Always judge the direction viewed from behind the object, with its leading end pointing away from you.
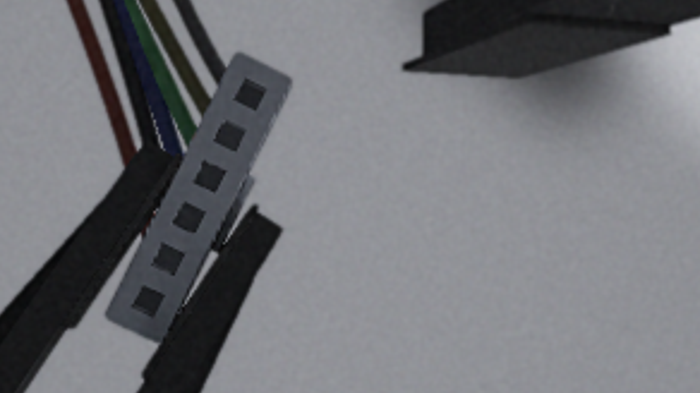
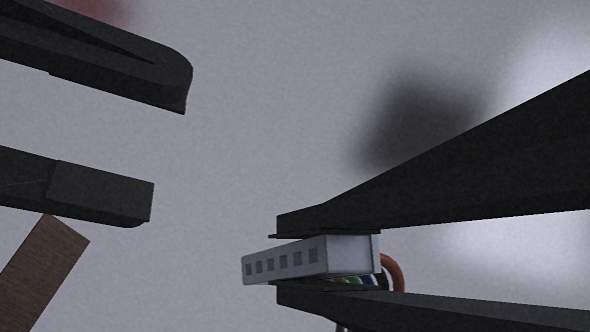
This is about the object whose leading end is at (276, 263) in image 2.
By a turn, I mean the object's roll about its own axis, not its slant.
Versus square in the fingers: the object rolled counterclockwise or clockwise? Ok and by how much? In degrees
7 degrees clockwise
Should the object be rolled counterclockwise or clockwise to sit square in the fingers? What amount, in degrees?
7 degrees counterclockwise
